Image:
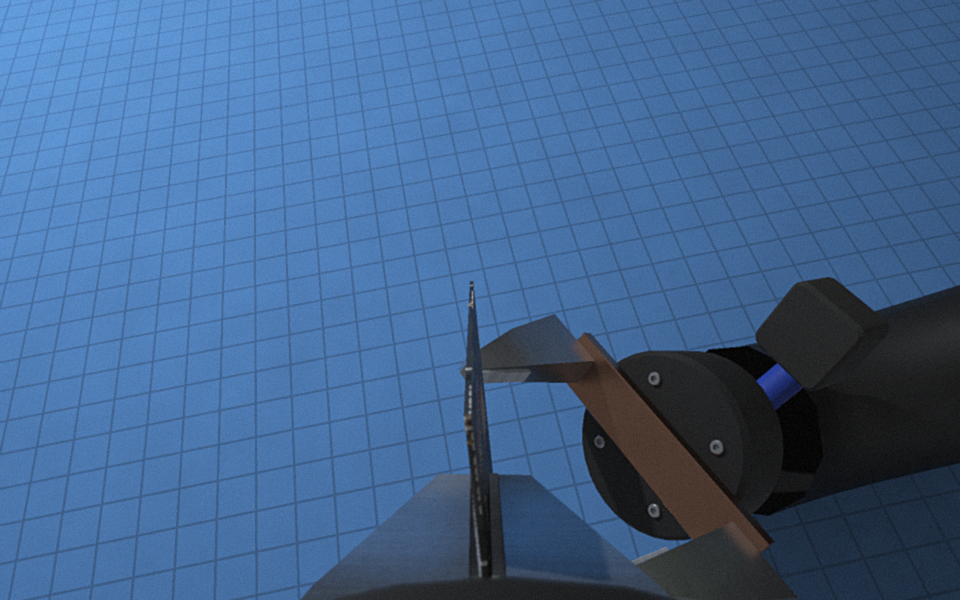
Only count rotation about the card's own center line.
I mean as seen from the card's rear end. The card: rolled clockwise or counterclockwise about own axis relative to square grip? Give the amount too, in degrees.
counterclockwise, 6.5 deg
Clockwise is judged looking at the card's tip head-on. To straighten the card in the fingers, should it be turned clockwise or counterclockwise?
counterclockwise
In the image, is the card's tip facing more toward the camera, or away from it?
away
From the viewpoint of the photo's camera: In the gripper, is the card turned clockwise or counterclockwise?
counterclockwise
